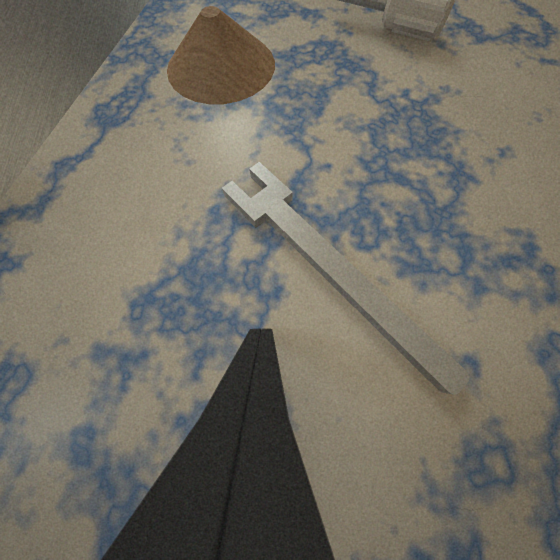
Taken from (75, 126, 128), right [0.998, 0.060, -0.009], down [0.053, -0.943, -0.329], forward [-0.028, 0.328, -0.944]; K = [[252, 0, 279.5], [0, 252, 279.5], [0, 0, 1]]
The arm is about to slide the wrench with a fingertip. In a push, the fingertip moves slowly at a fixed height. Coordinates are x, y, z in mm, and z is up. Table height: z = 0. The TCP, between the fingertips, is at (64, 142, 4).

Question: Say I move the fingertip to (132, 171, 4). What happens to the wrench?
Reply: It slides, and turns counterclockwise by about 20° (seen from above).
